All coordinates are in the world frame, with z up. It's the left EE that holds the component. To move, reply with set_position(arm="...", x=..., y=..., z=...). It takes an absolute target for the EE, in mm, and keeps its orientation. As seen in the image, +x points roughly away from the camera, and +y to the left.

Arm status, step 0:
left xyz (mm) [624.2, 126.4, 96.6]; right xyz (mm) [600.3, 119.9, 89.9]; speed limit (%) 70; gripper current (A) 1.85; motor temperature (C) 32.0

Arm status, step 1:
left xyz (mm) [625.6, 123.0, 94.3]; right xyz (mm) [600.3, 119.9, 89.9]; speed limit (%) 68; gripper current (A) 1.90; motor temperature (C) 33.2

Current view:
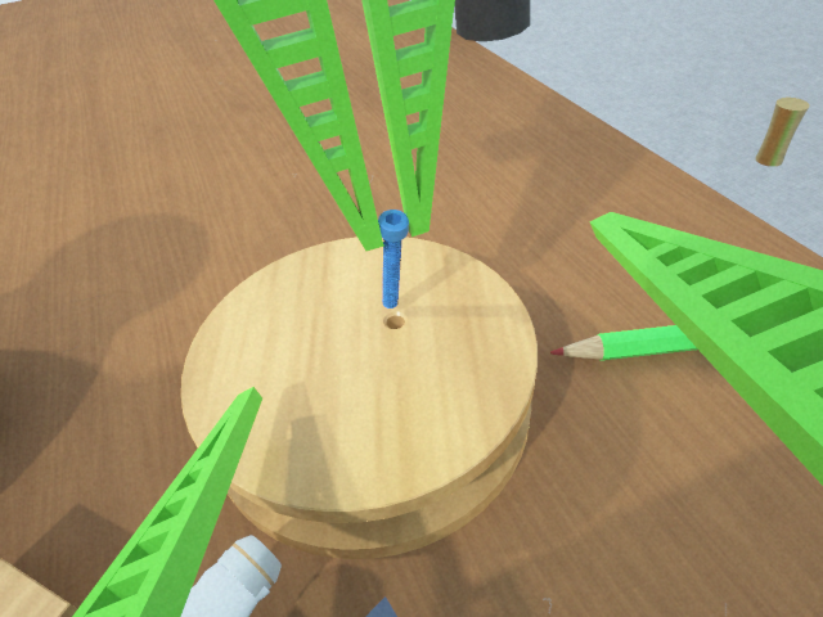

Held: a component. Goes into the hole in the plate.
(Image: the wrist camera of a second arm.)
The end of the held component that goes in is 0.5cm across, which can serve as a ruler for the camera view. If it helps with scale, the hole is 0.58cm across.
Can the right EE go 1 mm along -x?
set_position(arm="right", x=599.3, y=119.9, z=89.9)
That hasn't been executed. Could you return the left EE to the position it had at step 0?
set_position(arm="left", x=624.2, y=126.4, z=96.6)
